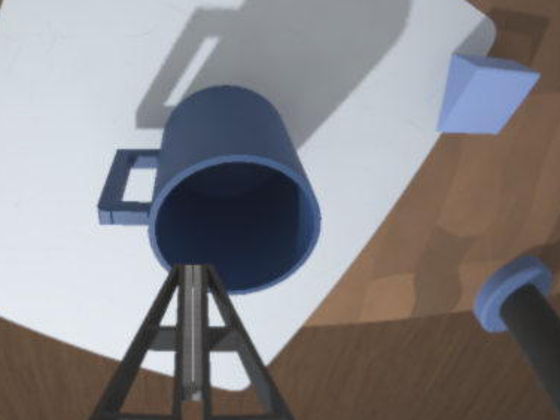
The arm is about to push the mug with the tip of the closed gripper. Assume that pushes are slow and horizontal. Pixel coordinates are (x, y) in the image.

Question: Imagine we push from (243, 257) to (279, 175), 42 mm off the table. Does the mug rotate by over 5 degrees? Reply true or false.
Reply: true
